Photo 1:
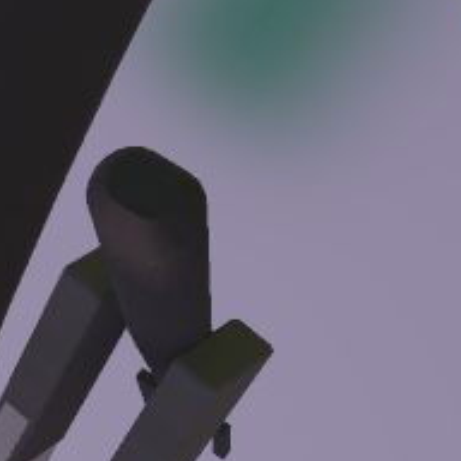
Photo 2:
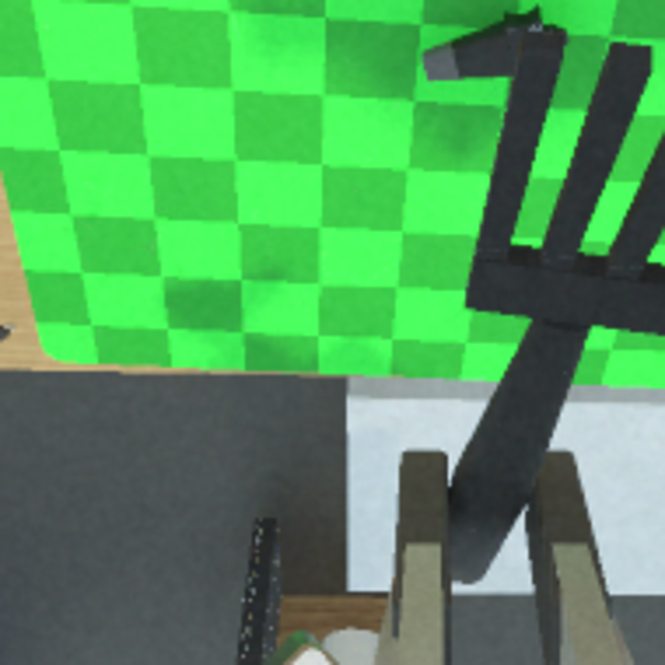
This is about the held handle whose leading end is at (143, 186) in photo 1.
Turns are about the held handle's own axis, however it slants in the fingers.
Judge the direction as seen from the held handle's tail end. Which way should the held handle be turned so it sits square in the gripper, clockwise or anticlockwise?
Anticlockwise
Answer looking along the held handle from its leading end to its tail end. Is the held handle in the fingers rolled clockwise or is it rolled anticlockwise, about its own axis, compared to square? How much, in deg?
Anticlockwise, 7 deg
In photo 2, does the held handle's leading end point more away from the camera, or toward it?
Away
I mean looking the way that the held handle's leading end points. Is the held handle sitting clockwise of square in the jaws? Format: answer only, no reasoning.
Yes
